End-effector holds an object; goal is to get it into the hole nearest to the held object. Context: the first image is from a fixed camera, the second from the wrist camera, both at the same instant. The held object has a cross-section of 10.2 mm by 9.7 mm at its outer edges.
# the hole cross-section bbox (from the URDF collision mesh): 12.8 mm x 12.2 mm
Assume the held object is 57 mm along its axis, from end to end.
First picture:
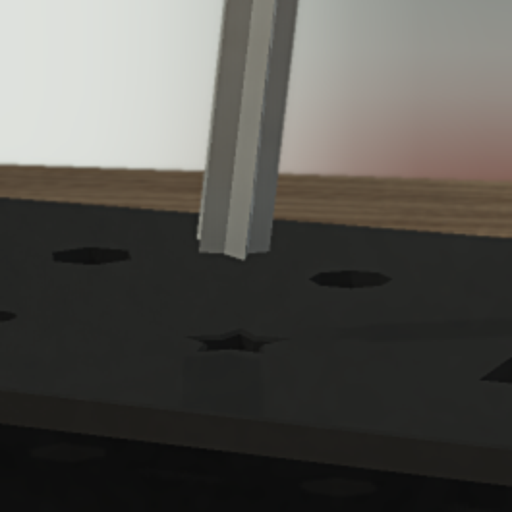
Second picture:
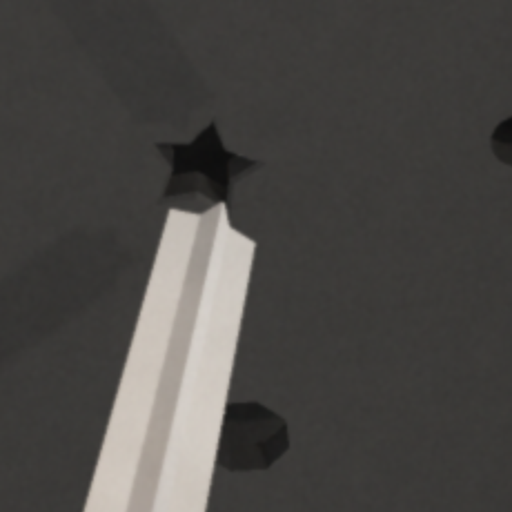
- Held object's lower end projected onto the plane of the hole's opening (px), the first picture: (230, 341)
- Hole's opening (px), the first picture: (234, 341)
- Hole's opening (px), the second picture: (202, 169)
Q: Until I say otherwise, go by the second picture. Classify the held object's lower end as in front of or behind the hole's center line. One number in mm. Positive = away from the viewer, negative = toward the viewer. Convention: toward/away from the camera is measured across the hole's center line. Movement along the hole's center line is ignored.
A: -0.2
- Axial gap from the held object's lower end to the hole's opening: 13.0 mm
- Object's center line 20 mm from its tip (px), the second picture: (178, 359)
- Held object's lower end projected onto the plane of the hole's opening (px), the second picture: (207, 168)
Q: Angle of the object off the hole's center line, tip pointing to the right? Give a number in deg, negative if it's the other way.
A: +8
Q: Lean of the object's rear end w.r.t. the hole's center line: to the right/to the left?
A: Left
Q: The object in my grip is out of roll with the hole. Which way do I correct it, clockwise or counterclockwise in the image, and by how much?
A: Counterclockwise, by 9°.
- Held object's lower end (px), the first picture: (229, 247)
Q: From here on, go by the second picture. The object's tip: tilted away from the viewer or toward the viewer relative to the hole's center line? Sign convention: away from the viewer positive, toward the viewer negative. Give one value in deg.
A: +1
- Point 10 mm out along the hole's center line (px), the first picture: (234, 269)
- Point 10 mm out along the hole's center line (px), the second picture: (202, 221)
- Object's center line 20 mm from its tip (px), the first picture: (246, 105)
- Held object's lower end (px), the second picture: (207, 236)
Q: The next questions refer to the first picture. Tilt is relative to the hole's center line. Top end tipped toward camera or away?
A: toward
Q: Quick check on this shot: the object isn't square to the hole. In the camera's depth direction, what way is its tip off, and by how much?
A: Away from the camera, 5°
